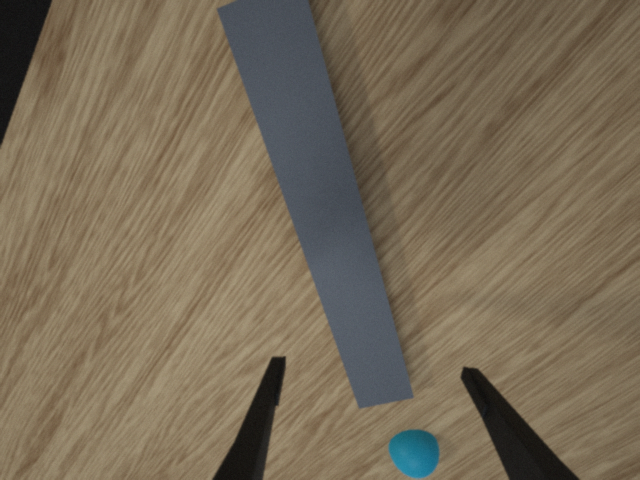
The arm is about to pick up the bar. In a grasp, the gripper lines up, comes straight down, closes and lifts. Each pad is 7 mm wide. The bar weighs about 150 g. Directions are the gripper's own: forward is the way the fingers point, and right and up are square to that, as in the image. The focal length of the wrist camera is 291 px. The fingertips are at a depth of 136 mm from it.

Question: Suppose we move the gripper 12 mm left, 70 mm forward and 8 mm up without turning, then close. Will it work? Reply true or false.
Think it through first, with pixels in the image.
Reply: Open fingertips: (283, 275) and (403, 282)
Their height above the table: 5 mm
Way in: clear.
The fingers overlap it by 9 mm from their tips.
Width at the pads: 47 mm
Once gripped, the pads press on it about 20° from head-on.
Weight: about 150 g
Center of mass: (337, 242), 29 mm horizontally from the middle of where it's gripped
The pads can hold that.
Answer: true

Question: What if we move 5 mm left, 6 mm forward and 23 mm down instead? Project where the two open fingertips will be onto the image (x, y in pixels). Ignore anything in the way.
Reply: (277, 387) and (436, 397)

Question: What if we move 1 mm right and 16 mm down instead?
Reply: (287, 387) and (456, 397)

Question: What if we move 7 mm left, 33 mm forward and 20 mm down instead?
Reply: (281, 346) and (419, 354)
